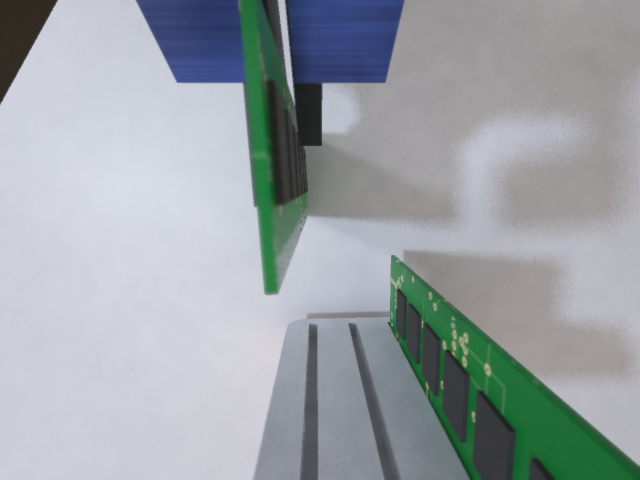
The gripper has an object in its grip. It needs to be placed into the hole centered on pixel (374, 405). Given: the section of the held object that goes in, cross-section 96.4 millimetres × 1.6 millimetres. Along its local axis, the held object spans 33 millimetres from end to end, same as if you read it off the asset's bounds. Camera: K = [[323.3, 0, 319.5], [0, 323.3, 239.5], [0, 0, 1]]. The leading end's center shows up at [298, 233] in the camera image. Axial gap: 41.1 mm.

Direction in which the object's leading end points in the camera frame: [0.05, 0.98, 0.17]
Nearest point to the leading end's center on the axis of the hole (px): [375, 239]
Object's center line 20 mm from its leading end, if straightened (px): [296, 154]
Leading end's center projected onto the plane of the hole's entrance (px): [303, 377]
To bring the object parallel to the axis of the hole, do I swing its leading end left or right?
Left
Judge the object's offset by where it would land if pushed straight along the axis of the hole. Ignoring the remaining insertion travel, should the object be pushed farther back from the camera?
No.
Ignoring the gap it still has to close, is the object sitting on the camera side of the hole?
No
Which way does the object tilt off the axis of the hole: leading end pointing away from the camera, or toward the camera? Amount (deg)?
Away, 1 deg
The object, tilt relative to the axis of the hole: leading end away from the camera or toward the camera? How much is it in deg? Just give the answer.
Away, 1 deg
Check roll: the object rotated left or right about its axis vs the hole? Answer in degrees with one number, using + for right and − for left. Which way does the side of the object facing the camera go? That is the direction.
-1
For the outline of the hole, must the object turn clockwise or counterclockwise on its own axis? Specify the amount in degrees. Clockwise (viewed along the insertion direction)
Counterclockwise, 1 deg
